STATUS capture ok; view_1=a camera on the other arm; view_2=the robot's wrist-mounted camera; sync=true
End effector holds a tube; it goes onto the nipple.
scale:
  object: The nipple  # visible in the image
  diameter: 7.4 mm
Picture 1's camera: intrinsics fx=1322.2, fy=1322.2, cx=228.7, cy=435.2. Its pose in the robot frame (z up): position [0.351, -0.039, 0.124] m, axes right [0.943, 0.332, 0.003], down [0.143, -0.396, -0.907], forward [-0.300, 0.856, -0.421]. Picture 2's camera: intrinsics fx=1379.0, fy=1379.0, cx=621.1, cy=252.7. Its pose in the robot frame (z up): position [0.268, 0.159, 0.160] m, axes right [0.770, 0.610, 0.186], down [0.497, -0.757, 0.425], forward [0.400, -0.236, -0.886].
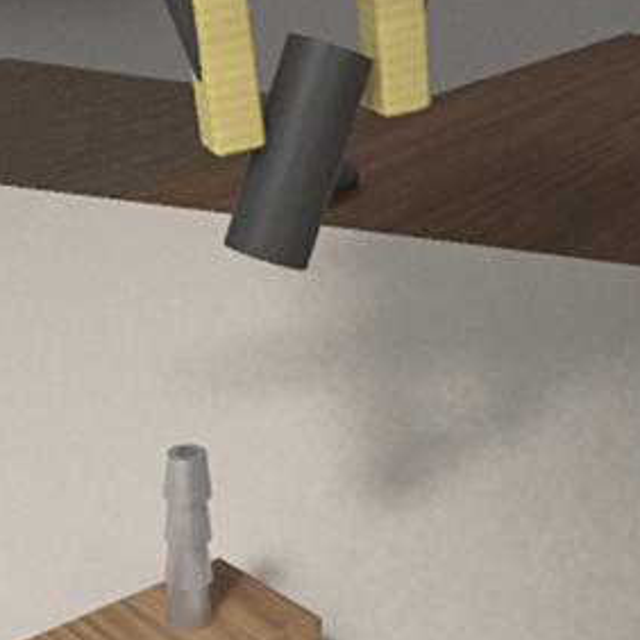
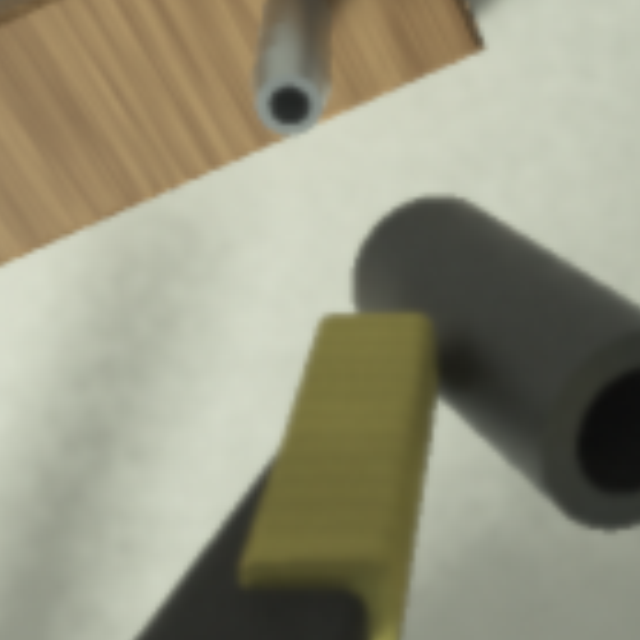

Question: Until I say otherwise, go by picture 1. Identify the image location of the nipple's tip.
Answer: (187, 452)
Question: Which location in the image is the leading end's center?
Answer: (264, 258)
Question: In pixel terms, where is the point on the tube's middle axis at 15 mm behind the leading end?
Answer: (298, 150)
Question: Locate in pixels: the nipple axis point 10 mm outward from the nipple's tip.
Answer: (186, 388)
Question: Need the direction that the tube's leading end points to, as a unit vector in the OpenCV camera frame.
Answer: [-0.30, 0.93, 0.21]
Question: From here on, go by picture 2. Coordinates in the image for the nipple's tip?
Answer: (289, 105)
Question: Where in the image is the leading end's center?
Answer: (429, 274)
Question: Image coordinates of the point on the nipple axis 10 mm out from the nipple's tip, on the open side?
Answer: (286, 145)
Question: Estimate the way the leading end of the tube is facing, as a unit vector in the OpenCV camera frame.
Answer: [-0.51, -0.29, 0.81]
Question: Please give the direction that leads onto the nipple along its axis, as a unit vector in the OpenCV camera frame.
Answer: [-0.19, -0.43, 0.89]
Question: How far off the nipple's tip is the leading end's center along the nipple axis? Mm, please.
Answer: 29.3 mm
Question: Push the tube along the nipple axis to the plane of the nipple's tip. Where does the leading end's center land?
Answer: (409, 133)
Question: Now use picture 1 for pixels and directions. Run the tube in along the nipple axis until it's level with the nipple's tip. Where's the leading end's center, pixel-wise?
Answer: (261, 451)
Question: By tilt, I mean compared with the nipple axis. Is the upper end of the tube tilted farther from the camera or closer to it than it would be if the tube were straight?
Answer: farther
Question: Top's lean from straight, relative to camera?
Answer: 12° away from the camera.
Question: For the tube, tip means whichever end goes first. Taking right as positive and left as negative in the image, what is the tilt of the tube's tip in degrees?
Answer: -17°
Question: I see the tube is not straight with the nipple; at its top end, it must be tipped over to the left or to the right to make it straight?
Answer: It must be tipped to the left.
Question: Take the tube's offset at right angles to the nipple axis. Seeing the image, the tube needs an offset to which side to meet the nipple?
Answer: The left
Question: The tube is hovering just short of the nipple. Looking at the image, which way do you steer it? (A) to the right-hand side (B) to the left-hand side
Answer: B
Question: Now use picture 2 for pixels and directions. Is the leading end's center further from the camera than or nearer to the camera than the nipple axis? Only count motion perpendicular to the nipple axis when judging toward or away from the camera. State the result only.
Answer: further
